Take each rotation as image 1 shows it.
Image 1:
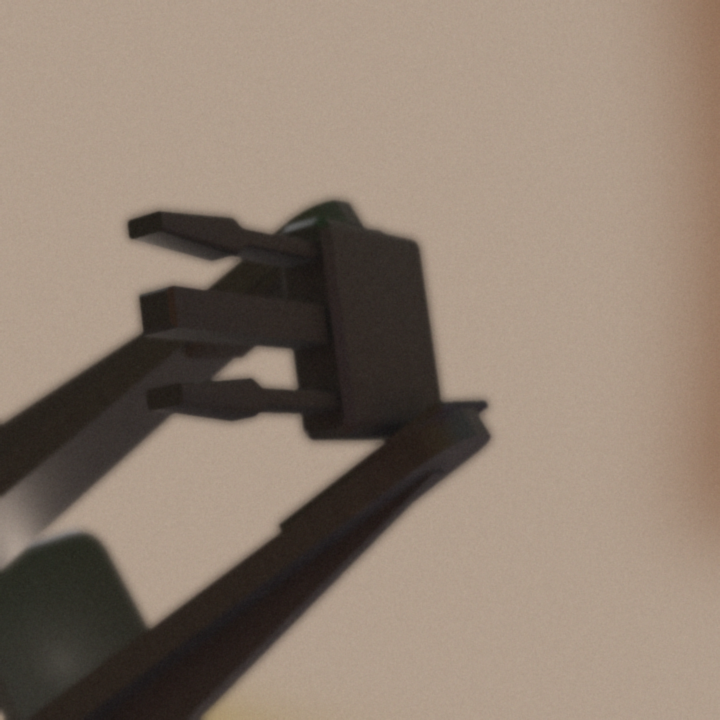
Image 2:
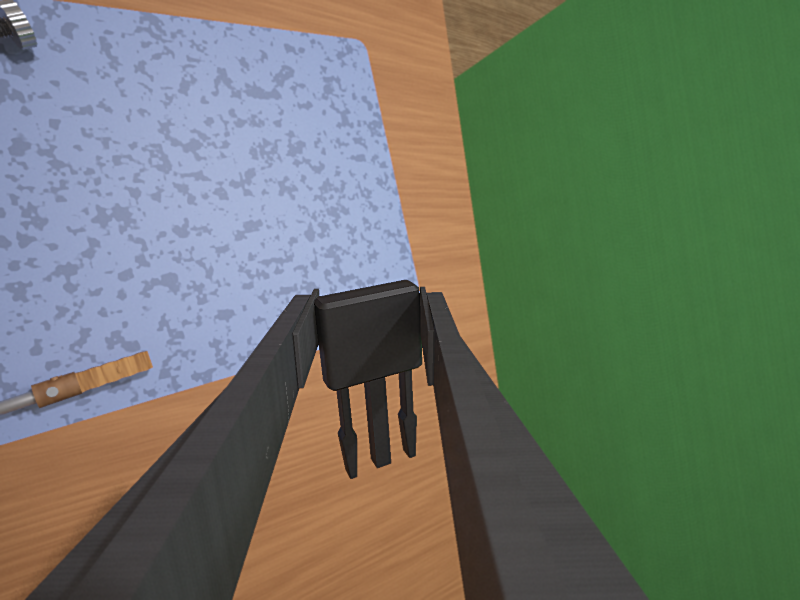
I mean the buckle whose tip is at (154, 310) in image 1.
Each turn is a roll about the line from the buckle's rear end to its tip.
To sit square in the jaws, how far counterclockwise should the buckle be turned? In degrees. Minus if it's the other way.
24
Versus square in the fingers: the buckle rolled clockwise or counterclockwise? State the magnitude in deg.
24 degrees clockwise
